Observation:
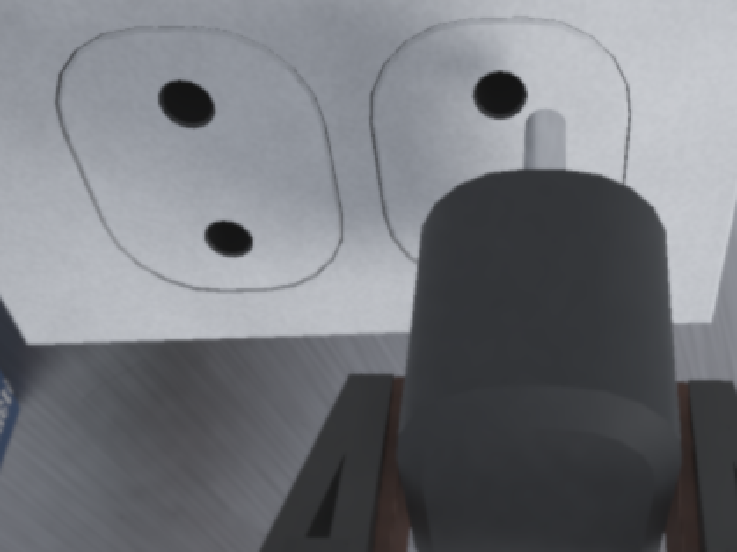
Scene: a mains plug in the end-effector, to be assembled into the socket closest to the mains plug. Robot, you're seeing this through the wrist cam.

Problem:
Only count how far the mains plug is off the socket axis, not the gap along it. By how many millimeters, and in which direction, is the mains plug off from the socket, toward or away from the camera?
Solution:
1 mm toward the camera
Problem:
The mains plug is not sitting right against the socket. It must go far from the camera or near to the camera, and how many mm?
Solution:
Far from the camera, by 1 mm.
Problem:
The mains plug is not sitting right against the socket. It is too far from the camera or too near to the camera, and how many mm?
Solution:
Too near to the camera, by 1 mm.
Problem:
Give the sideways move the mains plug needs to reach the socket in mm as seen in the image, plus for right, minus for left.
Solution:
-5 mm
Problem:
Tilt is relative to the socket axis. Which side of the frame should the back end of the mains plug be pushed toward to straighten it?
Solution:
Right
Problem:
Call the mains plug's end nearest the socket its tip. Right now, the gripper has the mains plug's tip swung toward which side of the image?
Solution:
Right
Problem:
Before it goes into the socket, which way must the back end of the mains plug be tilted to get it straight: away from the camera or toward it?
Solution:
The back end must be tilted 4.0° toward the camera.
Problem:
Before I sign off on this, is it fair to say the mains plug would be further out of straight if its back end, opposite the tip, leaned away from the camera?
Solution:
Yes
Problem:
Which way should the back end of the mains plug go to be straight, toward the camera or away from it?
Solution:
Toward the camera, by 4.0°.
